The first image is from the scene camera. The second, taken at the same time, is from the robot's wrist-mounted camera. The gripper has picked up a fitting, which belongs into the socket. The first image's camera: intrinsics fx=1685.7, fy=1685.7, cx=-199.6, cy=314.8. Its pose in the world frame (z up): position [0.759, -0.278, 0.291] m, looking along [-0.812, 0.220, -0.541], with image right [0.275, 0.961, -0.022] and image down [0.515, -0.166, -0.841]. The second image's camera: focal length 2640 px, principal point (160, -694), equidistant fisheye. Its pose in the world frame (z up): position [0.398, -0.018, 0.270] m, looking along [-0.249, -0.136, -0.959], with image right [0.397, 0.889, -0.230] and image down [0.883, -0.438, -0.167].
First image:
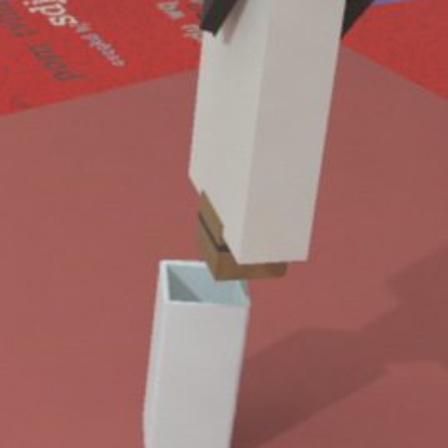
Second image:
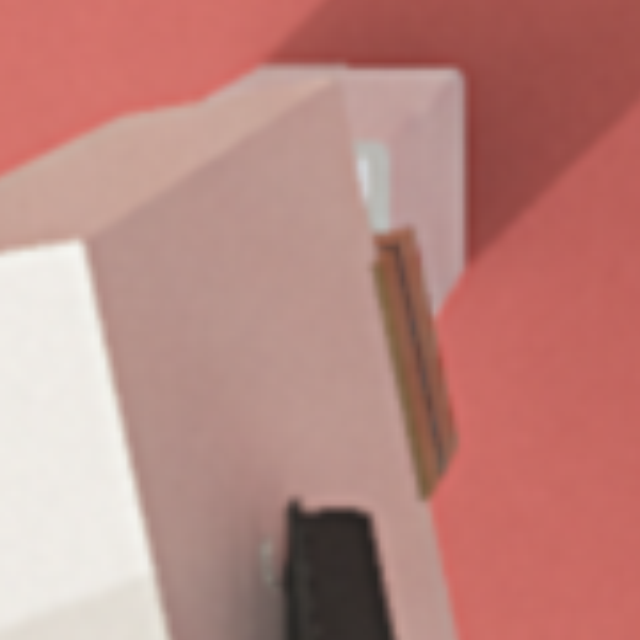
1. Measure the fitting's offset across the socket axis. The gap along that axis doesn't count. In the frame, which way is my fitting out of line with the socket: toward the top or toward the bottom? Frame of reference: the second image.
bottom
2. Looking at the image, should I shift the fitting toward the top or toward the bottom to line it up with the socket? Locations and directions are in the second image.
Shift it toward the top of the image.
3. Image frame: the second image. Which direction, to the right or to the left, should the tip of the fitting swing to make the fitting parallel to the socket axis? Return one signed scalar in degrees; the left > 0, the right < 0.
1
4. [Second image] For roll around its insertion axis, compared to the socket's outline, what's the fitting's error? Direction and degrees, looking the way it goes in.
Counterclockwise 12°
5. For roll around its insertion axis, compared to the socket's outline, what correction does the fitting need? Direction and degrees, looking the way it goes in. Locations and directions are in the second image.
Clockwise 12°
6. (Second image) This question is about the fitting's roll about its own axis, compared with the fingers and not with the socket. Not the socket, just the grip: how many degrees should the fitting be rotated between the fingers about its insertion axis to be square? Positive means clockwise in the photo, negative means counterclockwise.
12°
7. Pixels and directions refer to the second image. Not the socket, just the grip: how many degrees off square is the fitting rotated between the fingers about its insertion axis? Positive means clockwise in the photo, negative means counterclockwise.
-12°
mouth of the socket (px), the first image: (204, 283)
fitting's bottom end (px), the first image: (239, 261)
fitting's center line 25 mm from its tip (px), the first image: (249, 176)
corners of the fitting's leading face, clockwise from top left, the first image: (197, 247), (262, 242), (283, 277), (215, 281)
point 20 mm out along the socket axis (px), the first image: (212, 218)
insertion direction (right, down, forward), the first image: [0.02, 0.84, 0.54]
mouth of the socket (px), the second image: (257, 268)
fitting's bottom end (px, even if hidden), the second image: (326, 353)
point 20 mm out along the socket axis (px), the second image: (207, 315)
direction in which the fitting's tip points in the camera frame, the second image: [0.24, 0.17, 0.96]
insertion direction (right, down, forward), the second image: [0.23, 0.17, 0.96]
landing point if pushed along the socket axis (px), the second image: (346, 327)
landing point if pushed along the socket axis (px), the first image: (234, 294)
